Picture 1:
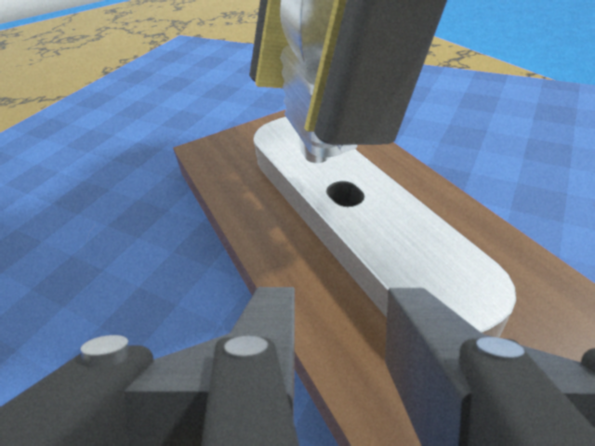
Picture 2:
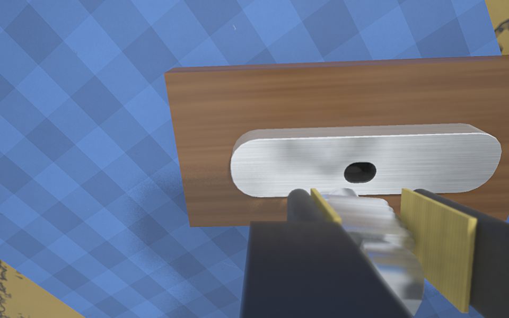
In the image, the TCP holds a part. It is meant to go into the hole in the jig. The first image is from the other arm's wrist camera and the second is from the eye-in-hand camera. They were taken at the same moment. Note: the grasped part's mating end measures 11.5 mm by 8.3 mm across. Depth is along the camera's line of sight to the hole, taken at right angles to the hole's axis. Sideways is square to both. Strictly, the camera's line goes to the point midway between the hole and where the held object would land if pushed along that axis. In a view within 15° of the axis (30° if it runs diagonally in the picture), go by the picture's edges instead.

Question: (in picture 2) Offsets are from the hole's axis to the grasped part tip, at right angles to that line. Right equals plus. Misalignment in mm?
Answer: -10.8 mm
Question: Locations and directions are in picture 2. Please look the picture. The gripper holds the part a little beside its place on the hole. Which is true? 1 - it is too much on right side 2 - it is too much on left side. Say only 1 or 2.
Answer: 2
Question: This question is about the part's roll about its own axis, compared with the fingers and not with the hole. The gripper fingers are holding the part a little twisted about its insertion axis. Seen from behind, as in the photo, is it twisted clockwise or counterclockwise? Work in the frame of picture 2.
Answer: Clockwise
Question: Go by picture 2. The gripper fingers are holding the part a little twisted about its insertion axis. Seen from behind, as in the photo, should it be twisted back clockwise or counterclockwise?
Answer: Counterclockwise
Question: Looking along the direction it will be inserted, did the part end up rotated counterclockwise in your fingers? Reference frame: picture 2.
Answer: No
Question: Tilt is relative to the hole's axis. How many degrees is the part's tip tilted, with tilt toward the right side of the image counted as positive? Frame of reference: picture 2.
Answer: -3°
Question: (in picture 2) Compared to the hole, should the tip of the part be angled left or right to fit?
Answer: Right.
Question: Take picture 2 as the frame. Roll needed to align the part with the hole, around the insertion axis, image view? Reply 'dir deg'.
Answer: ccw 8
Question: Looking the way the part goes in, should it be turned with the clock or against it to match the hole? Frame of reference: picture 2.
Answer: Against it
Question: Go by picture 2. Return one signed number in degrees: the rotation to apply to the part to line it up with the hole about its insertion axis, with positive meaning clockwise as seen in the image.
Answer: -8
